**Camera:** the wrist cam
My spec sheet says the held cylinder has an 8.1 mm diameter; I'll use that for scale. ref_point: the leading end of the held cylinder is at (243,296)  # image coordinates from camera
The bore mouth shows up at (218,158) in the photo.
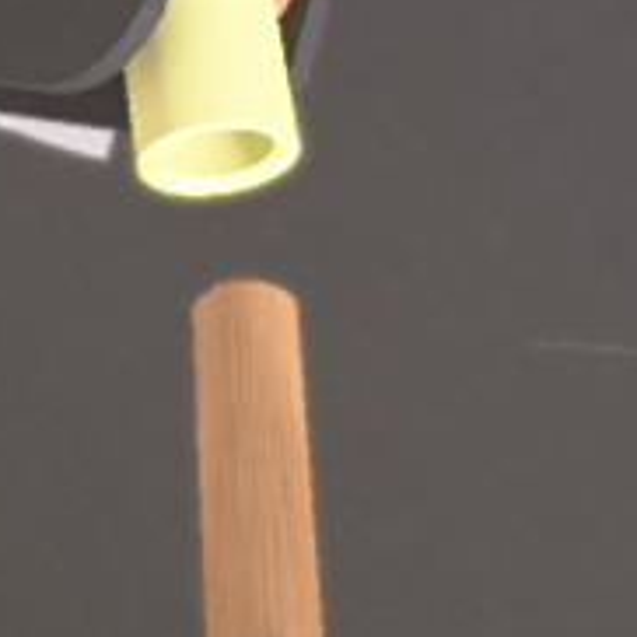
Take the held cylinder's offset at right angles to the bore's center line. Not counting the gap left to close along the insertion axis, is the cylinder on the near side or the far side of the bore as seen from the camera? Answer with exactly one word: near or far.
near

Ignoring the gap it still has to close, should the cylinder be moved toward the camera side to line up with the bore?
No

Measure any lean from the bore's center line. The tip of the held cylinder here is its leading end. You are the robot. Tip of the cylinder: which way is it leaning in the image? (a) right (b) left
a

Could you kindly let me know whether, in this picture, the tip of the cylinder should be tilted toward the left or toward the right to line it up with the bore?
The tip should be tilted toward the left.

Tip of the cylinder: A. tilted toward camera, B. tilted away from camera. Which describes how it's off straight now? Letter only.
B

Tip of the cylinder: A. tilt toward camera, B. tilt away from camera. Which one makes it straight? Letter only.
A
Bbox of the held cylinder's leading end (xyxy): [208, 277, 278, 315]
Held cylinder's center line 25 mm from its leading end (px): (261,596)
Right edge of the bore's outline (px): (275,149)
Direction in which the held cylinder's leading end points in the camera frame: [-0.04, -0.80, 0.59]
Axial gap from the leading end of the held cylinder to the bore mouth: 15.5 mm
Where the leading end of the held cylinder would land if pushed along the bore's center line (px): (216,121)
